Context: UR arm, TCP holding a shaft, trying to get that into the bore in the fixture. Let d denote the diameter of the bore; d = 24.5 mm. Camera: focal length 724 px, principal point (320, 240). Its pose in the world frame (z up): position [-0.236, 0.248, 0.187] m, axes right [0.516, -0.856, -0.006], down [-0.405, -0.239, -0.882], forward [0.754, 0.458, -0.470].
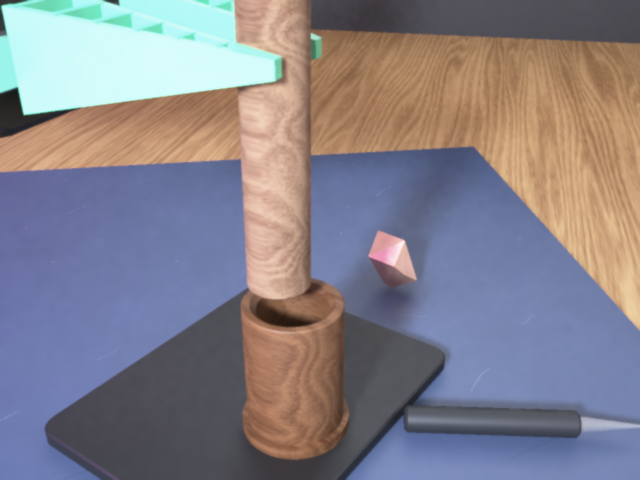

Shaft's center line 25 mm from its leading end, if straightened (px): (276, 215)
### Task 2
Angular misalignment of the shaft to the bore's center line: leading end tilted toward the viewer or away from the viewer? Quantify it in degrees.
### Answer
0°
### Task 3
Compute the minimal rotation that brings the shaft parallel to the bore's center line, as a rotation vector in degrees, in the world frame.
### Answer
[-1, 0, 0]
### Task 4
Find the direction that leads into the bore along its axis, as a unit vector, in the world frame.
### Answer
[0.00, 0.00, -1.00]
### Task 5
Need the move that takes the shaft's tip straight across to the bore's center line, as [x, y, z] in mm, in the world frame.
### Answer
[0.6, -4.8, 0.0]
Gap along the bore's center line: 0.006 m
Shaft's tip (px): (279, 284)
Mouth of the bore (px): (292, 302)
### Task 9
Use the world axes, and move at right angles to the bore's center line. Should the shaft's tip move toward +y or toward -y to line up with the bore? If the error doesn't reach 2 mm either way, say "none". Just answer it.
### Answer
-y
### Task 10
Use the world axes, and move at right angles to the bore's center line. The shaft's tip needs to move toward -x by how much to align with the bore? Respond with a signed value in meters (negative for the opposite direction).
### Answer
-0.001
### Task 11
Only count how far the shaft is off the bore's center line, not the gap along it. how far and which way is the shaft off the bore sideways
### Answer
4 mm left
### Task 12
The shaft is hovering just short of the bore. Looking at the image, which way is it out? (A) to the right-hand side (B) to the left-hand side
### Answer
B
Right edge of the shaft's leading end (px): (307, 283)
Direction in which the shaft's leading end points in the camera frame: [-0.01, 0.88, 0.47]
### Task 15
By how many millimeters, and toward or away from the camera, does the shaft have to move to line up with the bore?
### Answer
2 mm toward the camera.
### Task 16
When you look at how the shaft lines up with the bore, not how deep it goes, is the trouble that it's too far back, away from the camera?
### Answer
Yes
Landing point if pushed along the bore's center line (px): (279, 299)
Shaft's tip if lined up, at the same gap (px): (292, 287)
